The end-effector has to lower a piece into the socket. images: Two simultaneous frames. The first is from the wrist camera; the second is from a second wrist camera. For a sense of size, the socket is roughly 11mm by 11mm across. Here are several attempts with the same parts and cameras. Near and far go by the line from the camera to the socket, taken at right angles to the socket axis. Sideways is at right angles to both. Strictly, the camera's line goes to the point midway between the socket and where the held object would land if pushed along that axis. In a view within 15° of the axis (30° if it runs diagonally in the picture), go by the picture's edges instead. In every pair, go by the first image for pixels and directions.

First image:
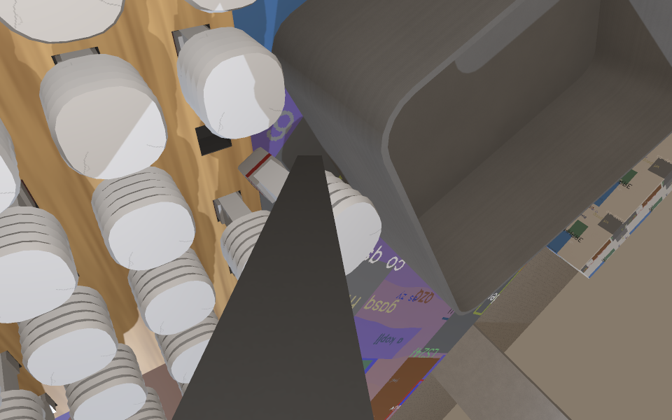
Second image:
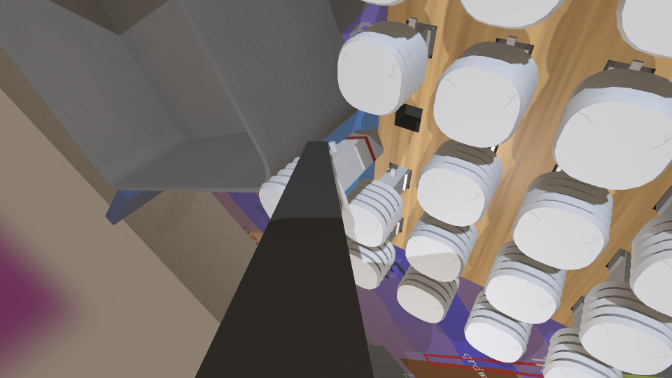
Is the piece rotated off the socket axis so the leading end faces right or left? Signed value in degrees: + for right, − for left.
-7

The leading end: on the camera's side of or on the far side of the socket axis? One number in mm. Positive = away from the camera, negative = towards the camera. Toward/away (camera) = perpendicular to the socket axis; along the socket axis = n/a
2.1

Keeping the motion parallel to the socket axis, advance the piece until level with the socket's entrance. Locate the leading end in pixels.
(227, 133)

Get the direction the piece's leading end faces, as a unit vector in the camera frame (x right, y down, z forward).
[-0.62, -0.47, 0.63]

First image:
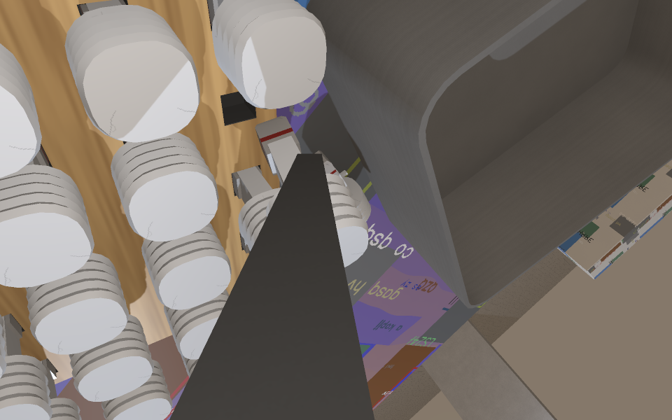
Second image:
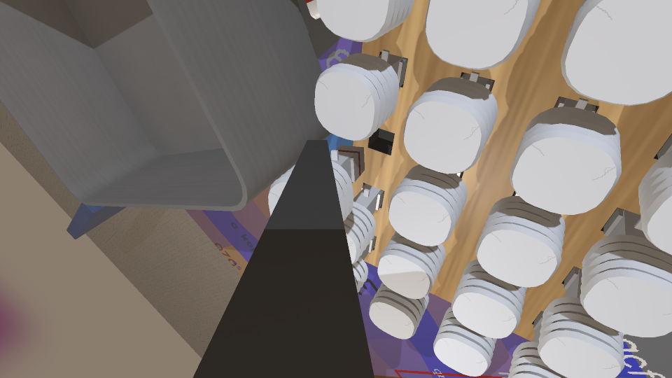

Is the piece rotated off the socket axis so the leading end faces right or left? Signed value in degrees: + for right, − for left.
10

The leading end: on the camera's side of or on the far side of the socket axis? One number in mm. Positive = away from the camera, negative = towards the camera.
1.8

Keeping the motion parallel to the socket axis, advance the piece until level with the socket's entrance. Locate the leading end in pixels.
(251, 103)

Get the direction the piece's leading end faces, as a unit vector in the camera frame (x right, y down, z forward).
[-0.39, -0.76, 0.52]
